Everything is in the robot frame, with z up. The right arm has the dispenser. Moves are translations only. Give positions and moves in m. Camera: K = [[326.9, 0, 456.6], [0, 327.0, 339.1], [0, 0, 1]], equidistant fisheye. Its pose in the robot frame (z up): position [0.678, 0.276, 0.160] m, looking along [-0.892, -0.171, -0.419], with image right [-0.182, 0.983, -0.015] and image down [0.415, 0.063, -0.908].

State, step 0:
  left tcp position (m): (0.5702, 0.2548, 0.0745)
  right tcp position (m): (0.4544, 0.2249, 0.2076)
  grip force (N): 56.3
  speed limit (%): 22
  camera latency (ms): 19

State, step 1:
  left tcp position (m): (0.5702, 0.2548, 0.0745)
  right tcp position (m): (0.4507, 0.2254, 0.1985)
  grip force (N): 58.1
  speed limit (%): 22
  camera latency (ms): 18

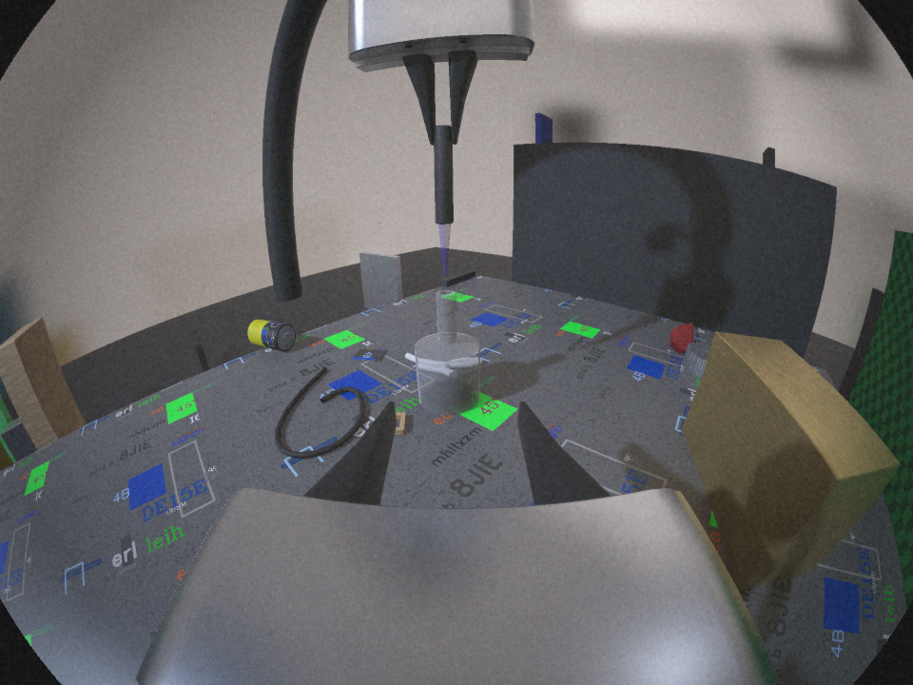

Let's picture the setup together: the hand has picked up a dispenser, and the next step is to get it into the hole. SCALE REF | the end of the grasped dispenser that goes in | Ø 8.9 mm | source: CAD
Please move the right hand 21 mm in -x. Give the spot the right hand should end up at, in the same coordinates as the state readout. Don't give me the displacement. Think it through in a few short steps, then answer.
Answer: Now at (0.4507, 0.2254, 0.1985)
Move by (-0.0210, 0.0000, 0.0000)
x: 0.4507 - 0.0210 = 0.4297
y: 0.2254 + 0.0000 = 0.2254
z: 0.1985 + 0.0000 = 0.1985
=> (0.4297, 0.2254, 0.1985)
